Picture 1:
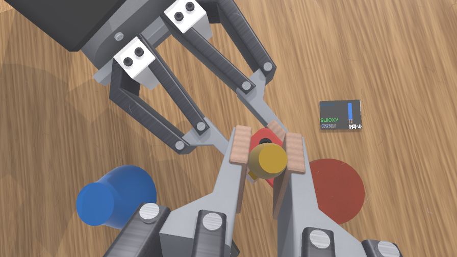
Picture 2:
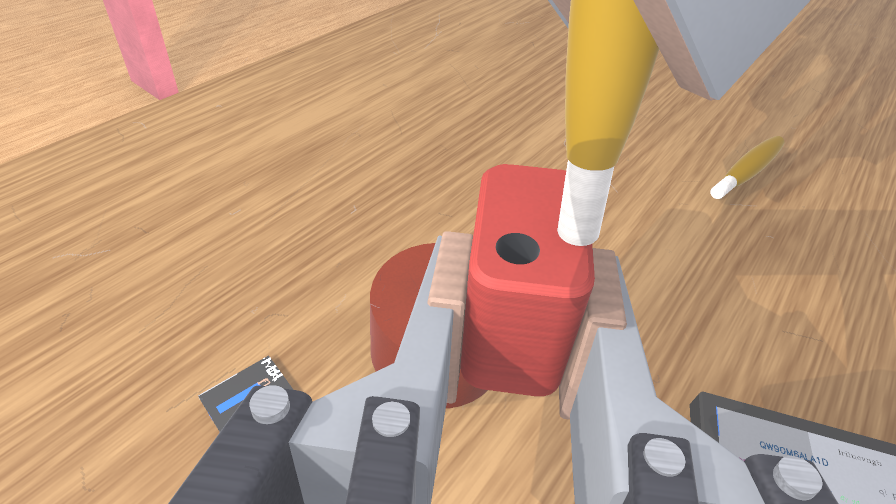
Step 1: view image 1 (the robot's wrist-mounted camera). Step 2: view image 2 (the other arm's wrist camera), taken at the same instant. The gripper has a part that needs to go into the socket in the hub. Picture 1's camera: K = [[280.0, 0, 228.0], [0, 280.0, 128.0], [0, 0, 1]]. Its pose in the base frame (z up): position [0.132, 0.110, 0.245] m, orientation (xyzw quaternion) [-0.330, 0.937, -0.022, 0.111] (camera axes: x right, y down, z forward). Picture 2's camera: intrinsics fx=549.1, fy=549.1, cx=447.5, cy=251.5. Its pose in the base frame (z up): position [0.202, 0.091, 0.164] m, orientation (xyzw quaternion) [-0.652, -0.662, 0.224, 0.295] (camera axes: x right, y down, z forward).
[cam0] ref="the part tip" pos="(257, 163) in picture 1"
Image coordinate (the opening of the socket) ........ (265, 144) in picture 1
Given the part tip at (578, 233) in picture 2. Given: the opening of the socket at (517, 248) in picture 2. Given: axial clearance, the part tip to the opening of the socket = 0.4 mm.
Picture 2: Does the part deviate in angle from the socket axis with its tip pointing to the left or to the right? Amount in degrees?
Right, 4°
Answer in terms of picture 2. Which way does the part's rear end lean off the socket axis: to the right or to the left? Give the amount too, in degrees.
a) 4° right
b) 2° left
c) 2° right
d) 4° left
d
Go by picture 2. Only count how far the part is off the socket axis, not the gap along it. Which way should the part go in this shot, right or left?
It should go left.
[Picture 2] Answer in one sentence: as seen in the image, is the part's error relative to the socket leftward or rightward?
Its error is rightward.
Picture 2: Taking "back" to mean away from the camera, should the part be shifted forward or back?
forward
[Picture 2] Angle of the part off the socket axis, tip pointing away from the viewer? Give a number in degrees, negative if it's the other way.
-4
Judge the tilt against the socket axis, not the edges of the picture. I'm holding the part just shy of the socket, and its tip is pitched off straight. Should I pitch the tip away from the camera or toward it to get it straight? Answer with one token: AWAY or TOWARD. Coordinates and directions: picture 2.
AWAY
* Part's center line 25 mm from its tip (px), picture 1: (261, 162)
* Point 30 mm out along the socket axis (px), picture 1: (264, 136)
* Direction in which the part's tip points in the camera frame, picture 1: [0.05, 0.14, 0.99]
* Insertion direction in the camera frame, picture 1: [0.14, 0.16, 0.98]
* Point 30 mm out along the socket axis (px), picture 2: (549, 63)
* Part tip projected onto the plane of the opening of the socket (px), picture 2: (577, 235)
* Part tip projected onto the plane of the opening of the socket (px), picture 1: (257, 163)
